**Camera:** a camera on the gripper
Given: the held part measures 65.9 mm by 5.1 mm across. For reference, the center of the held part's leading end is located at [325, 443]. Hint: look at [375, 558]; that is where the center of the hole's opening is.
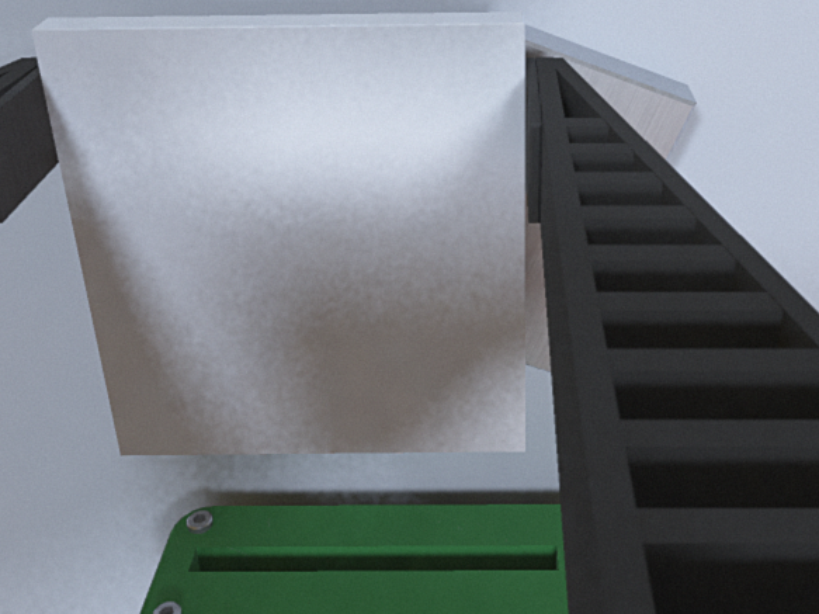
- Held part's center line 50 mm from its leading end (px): [297, 172]
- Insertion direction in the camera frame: [0.00, 0.92, 0.39]
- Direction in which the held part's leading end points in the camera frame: [0.01, 0.92, 0.39]
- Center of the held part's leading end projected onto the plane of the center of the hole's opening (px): [337, 581]

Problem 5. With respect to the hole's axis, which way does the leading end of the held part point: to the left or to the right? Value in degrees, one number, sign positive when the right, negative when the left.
1

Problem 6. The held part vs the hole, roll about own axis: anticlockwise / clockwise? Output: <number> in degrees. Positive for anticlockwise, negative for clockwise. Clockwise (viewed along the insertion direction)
0

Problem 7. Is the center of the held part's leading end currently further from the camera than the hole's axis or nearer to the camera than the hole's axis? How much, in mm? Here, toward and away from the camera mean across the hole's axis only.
Nearer, 3.7 mm

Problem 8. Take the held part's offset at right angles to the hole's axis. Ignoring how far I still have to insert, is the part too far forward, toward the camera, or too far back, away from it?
It's too far forward.
